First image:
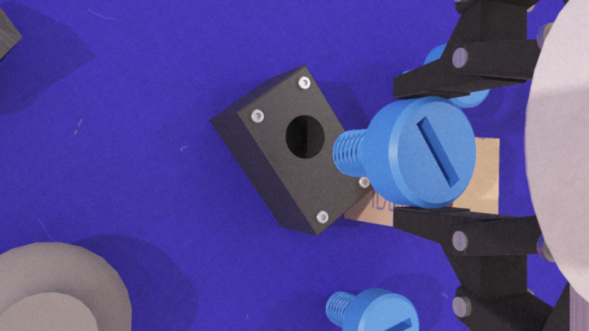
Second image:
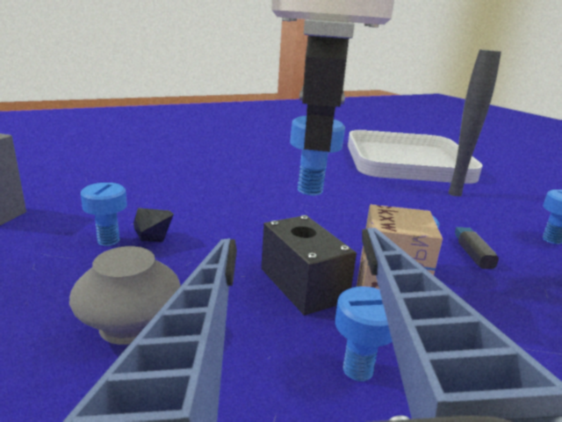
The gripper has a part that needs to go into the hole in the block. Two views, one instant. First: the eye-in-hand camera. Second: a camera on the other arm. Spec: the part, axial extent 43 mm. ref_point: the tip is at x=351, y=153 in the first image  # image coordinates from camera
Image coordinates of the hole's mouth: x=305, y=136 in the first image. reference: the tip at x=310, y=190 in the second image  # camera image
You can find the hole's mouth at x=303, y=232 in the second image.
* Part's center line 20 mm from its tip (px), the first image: x=387, y=152
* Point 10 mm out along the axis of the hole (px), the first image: x=317, y=135
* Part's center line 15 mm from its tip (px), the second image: x=313, y=167
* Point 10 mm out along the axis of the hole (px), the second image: x=305, y=218
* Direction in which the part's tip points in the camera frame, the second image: [-0.09, 0.90, 0.43]
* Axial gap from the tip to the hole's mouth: 32.1 mm
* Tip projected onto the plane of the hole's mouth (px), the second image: x=305, y=237
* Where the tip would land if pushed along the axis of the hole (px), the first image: x=308, y=155
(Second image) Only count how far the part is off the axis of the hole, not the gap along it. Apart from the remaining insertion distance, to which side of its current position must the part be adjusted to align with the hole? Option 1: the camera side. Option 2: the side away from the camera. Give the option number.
2
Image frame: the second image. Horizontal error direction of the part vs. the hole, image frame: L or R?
R
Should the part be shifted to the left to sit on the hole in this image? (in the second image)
Yes
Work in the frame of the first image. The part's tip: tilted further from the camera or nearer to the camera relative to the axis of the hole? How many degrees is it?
Nearer, 2°
